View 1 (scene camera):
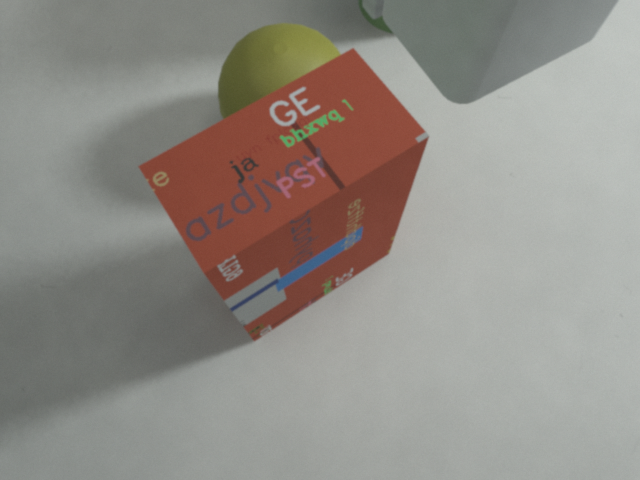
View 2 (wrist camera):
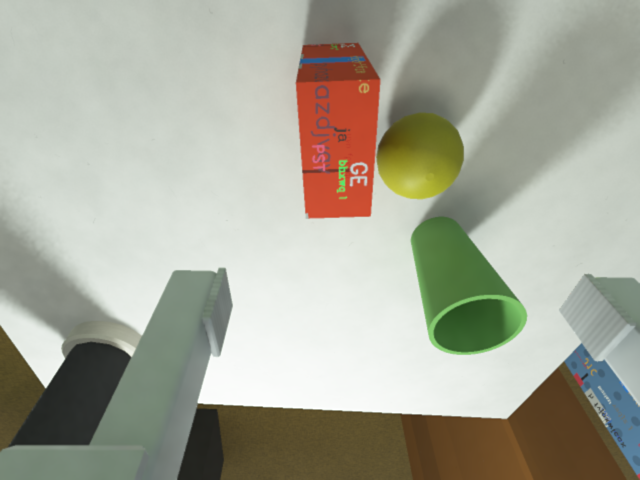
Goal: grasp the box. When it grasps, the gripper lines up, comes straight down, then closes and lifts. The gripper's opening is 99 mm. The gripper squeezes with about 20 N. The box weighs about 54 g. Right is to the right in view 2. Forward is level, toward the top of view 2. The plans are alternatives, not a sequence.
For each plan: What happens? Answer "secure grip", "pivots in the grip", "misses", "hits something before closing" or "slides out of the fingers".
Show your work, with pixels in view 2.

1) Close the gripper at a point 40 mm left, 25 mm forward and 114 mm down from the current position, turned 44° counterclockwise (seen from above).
Open fingertips: [225, 153] and [362, 11]
Their height above the table: 59 mm
Way in: clear.
The fingers overlap it by 34 mm from their tips.
They meet a corner or a slope.
That's too steep for friction to hold.
Answer: slides out of the fingers

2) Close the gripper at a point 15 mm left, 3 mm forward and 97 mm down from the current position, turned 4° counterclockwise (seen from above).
Open fingertips: [239, 149] and [434, 142]
Their height above the table: 75 mm
Way in: clear.
The fingers overlap it by 17 mm from their tips.
Width at the pads: 34 mm
Once gripped, the pads press on it head-on.
Weight: about 54 g
Center of mass: [334, 123], 2 mm horizontally from the middle of where it's gripped
The pads can hold that.
Answer: secure grip

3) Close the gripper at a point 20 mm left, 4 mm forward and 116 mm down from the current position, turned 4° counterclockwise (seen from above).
Open fingertips: [235, 133] and [415, 127]
Their height above the table: 57 mm
Way in: clear.
The fingers overlap it by 36 mm from their tips.
Width at the pads: 35 mm
Once gripped, the pads press on it head-on.
Weight: about 54 g
Center of mass: [334, 123], 1 mm horizontally from the middle of where it's gripped
The pads can hold that.
Answer: secure grip

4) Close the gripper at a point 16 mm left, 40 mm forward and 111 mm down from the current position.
Open fingertips: [229, 55] and [438, 62]
Their height above the table: 62 mm
Way in: clear.
The fingers overlap it by 31 mm from their tips.
Width at the pads: 34 mm
Once gripped, the pads press on it head-on.
Weight: about 54 g
Center of mass: [334, 123], 33 mm horizontally from the middle of where it's gripped
The pads can hold that.
Answer: secure grip

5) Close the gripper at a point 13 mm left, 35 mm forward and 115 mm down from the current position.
Open fingertips: [238, 66] and [439, 73]
Their height above the table: 58 mm
Way in: clear.
The fingers overlap it by 35 mm from their tips.
Width at the pads: 34 mm
Once gripped, the pads press on it head-on.
Weight: about 54 g
Center of mass: [334, 123], 31 mm horizontally from the middle of where it's gripped
The pads can hold that.
Answer: secure grip

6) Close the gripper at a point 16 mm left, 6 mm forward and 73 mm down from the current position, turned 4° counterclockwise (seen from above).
Open fingertips: [226, 166] and [447, 157]
Their height above the table: 100 mm
Way in: clear.
Between the pads: nothing. They close 8 mm short of it.
Answer: misses
